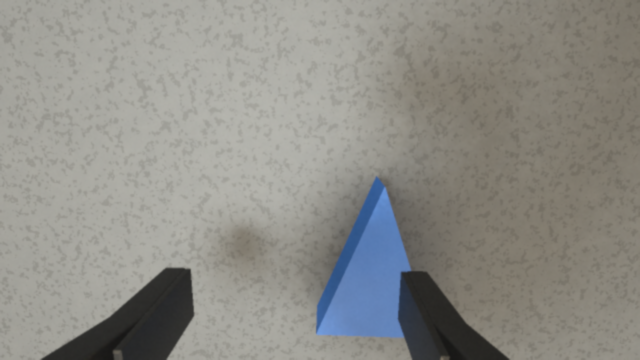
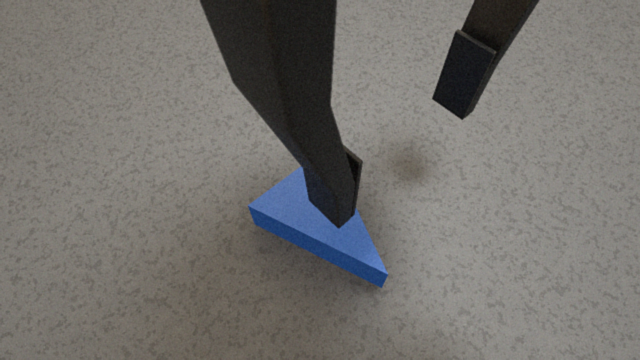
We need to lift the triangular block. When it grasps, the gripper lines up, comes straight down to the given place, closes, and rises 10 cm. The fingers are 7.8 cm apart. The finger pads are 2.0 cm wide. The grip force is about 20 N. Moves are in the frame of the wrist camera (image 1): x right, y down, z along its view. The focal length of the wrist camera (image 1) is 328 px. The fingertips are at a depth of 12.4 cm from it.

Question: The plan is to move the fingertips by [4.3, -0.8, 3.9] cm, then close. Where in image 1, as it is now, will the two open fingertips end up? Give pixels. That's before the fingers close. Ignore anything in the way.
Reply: [309, 249] and [467, 251]

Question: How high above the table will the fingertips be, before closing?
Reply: 1.6 cm

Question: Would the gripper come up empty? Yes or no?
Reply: No

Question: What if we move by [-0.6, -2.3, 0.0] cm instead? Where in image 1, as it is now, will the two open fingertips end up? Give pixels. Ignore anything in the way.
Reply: [178, 230] and [383, 233]
